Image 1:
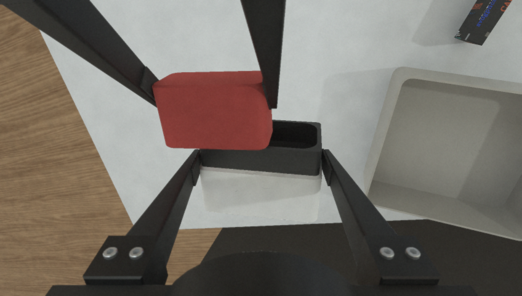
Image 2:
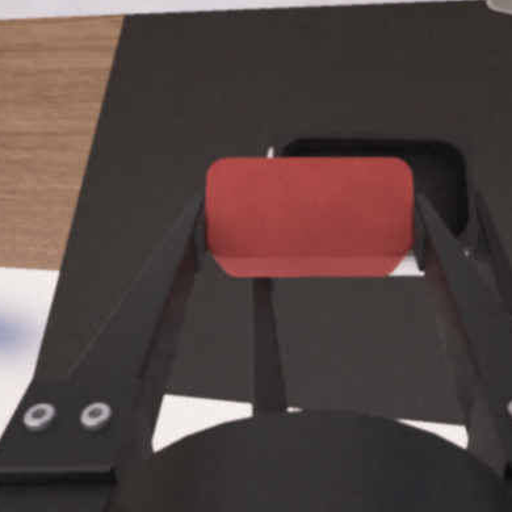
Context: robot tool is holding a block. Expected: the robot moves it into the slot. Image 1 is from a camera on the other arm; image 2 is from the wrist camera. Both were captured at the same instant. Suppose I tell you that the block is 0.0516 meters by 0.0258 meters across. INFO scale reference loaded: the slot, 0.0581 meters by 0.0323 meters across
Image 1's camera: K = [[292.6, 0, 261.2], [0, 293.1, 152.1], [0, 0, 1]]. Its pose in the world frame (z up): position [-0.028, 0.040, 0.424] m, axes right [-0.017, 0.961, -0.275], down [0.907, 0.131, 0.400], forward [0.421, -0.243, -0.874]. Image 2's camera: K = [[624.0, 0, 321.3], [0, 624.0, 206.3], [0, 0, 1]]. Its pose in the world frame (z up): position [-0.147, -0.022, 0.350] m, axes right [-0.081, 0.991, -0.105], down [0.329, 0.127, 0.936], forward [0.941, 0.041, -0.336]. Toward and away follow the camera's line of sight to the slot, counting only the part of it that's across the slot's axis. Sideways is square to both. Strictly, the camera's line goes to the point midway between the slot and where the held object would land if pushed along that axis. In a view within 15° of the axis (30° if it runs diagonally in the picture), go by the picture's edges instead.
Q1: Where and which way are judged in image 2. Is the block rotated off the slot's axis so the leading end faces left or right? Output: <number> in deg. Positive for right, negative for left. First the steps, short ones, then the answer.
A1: Leading end at (310, 233)
30 mm back along its center line: (309, 206)
If it were straight, that would be at (316, 206)
The difference has a component of 6.3 px left
At about 4.03 px/mm, that's 6.3 / 4.03 = 1.6 mm
Its back end leans asin(1.6 / 30) = 3° that way, so its leading end points right
Answer: 3
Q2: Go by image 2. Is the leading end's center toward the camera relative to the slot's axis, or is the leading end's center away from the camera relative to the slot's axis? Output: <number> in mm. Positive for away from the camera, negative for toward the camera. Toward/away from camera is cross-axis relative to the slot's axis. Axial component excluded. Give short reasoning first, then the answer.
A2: Image 2: leading end at (310, 233), slot at (374, 188)
Image 1: leading end at (220, 138), slot at (263, 132)
Let g be the gap along the axis, d the offset away from image 2's camera, and s the offset to the right in image 2
s ≈ -12.7 mm
In image 2 it looks -20.6 mm out along the axis: 0.33 g + 0.94 d + 0.1 s = -20.6
In image 1 it looks -3.2 mm out along the axis: 0.91 g + 0.36 d - 0.22 s = -3.2
Solving: g = 1.8 mm, d = -21.2 mm
Answer: -21.2
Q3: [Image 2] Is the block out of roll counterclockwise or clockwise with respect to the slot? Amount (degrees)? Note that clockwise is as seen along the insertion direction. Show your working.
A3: Across its leading end, its midline runs from (225, 233) to (394, 233)
Matched to the slot, that would run from (225, 233) to (394, 233)
So it's rolled about 0°
Answer: 0°
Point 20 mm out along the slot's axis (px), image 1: (263, 96)
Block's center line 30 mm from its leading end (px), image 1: (212, 79)
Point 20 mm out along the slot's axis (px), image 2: (385, 167)
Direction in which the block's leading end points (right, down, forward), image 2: [-0.02, 0.26, 0.96]
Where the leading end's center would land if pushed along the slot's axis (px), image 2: (309, 234)
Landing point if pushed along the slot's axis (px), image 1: (221, 141)
